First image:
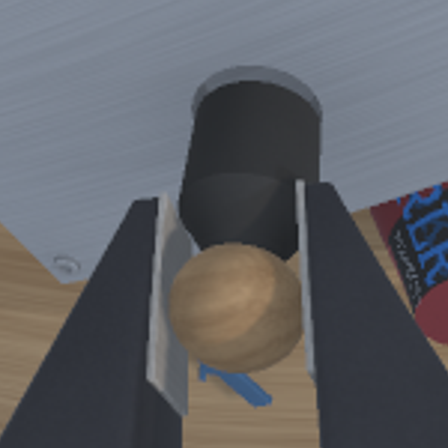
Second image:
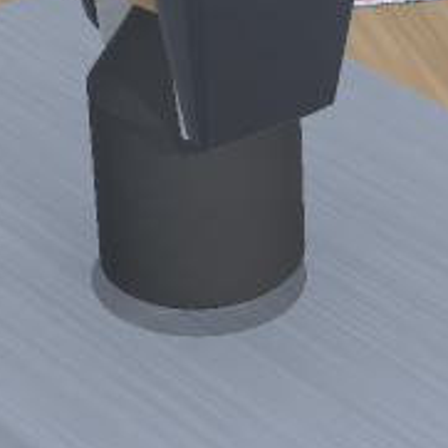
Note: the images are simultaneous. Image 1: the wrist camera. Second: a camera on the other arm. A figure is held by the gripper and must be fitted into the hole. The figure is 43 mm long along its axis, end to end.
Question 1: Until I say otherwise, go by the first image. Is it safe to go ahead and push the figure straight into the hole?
No. Swing the figure's tail end 3° toward the camera, pivoting on its leading end. Then guide it straight in.
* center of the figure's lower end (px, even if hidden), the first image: x=258, y=123
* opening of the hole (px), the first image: x=256, y=115
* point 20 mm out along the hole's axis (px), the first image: x=248, y=207
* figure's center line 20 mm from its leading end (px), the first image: x=246, y=222
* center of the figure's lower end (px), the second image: x=203, y=255
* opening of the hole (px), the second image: x=199, y=274
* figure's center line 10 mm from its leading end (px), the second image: x=197, y=162
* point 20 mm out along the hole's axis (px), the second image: x=199, y=88
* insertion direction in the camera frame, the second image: [-0.03, 0.91, 0.42]
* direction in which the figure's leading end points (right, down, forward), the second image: [0.02, 0.91, 0.41]
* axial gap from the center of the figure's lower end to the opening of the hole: 2 mm
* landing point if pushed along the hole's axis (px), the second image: x=203, y=276
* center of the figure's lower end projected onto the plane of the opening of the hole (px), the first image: x=259, y=113
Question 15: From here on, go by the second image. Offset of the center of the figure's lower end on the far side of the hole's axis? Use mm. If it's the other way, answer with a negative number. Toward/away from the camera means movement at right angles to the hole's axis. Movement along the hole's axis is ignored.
0
